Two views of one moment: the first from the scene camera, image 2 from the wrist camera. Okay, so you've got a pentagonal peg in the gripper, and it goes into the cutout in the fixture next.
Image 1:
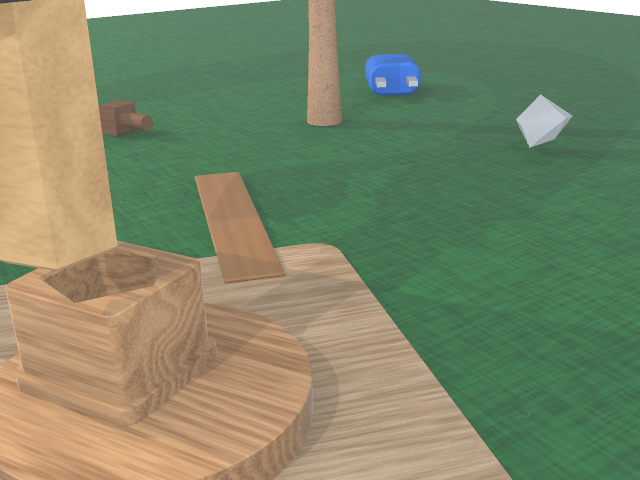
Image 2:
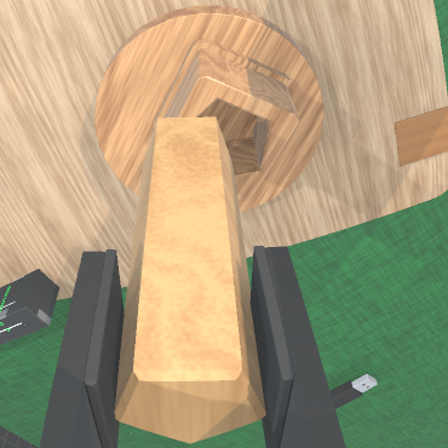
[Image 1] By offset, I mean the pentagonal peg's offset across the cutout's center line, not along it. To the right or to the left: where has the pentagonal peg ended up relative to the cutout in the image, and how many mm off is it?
To the left, 9.4 mm

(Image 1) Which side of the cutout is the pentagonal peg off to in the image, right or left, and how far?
Left, 9.4 mm

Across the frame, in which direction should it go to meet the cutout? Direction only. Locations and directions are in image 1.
right

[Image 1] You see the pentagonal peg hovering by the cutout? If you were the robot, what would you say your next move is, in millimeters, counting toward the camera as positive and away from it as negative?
-8.9 mm

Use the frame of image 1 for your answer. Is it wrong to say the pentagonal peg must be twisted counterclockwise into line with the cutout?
Yes

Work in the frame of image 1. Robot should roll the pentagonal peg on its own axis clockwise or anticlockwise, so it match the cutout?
clockwise

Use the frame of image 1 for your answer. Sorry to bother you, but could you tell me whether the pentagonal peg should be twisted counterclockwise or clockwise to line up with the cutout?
Clockwise
